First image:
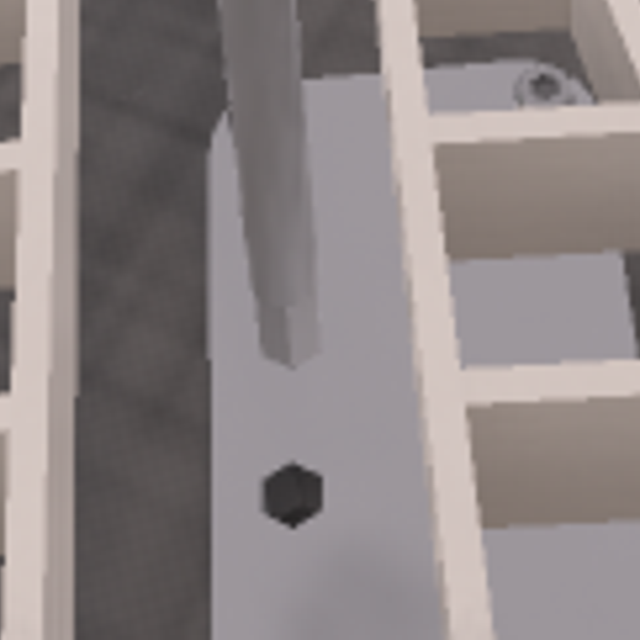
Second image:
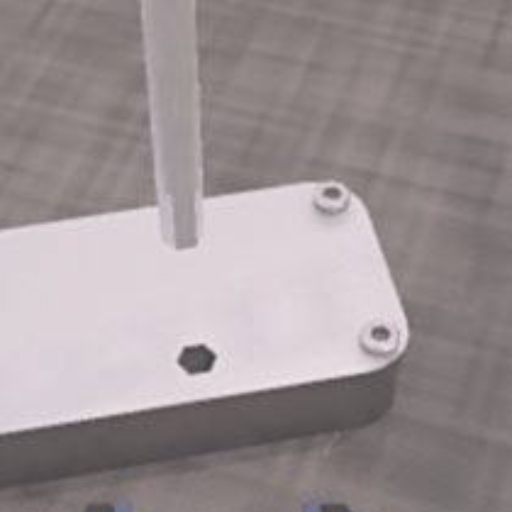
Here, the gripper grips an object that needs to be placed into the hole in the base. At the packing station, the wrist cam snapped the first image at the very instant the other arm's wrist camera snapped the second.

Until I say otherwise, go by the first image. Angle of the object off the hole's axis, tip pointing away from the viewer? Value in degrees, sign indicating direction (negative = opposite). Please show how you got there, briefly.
If it were straight, the object would be seen about 34° from end-on
It's seen about 33° from end-on
Its tail end leans 34 - 33 = 1° toward the viewer, so its tip points away from the viewer
Final answer: 1
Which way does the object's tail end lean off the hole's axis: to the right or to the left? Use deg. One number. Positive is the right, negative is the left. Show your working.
Tip at (290,340)
30 mm back along its center line: (270,135)
If it were straight, that would be at (242,135)
The difference has a component of 27.1 px to the right
At about 11.69 px/mm, that's 27.1 / 11.69 = 2.3 mm
Its tail end leans asin(2.3 / 30) = 4° that way, so its tip points to the left
Final answer: 4
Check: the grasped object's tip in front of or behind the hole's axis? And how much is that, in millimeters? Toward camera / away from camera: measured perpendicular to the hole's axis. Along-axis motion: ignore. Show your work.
The first image: tip at (290,340), hole at (292,494)
The second image: tip at (182,238), hole at (197,359)
Let g be the gap along the axis, d the offset away from the first image's camera, and s the offset to the right in the first image
s ≈ 3.3 mm
In the first image it looks 12.4 mm out along the axis: 0.51 g + 0.86 d - 0.01 s = 12.4
In the second image it looks 17.4 mm out along the axis: 0.62 g - 0.26 d + 0.74 s = 17.4
Solving: g = 24.2 mm, d = 0.1 mm
Final answer: Behind, 0.1 mm
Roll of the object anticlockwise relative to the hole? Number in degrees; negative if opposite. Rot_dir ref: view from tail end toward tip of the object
2
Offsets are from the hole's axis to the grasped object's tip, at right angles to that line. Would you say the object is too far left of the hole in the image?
No
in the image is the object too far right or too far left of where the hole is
too far right
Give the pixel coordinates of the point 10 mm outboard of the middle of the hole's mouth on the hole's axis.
(277,437)
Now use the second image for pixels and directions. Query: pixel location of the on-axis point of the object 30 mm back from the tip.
(170,47)
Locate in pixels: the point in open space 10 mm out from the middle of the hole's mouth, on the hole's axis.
(195,318)
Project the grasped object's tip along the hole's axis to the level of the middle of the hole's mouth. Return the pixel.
(188,344)
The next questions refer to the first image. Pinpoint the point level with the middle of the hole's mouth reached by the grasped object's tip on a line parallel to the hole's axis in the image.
(324,484)
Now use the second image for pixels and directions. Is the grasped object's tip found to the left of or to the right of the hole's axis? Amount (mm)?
Left, 1.3 mm
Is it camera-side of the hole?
No.
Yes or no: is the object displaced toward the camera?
No
